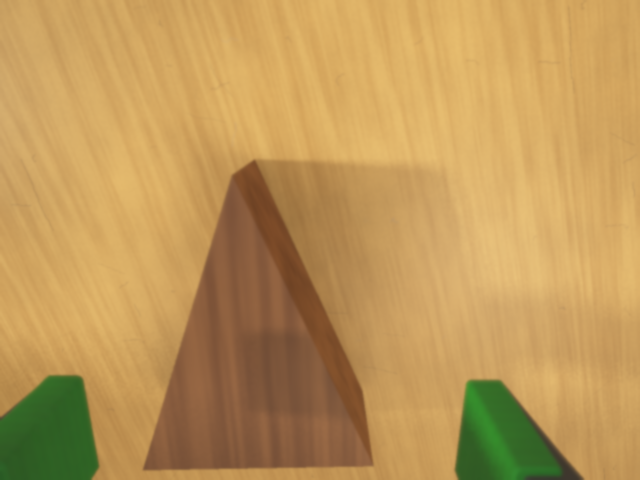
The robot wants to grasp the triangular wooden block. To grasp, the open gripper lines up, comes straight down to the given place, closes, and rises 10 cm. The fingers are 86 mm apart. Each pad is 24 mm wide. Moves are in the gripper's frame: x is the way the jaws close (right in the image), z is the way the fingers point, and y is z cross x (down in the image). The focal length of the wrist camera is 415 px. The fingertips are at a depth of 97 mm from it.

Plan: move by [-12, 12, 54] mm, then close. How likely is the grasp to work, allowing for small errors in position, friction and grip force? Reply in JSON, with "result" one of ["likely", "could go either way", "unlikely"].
{"result": "likely"}

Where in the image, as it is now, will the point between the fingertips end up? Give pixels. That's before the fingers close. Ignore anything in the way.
[258, 345]
